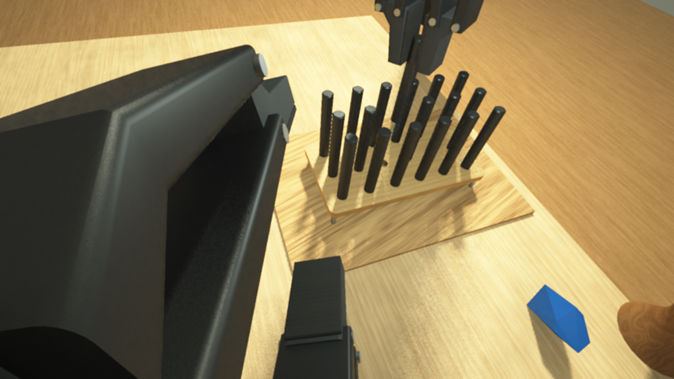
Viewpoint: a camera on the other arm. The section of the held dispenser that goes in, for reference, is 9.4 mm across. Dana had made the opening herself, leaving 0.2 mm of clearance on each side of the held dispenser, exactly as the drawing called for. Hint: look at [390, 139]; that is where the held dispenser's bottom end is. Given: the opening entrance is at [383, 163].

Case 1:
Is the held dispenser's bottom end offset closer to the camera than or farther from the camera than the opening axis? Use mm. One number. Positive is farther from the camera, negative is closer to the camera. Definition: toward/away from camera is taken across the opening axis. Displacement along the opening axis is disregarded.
2
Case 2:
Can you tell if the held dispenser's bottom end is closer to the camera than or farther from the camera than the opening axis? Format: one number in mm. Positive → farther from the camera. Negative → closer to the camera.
2
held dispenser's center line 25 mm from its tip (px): [396, 119]
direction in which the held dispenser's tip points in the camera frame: [-0.08, 0.60, 0.80]
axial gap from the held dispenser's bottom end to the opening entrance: 32 mm
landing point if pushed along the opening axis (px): [383, 162]
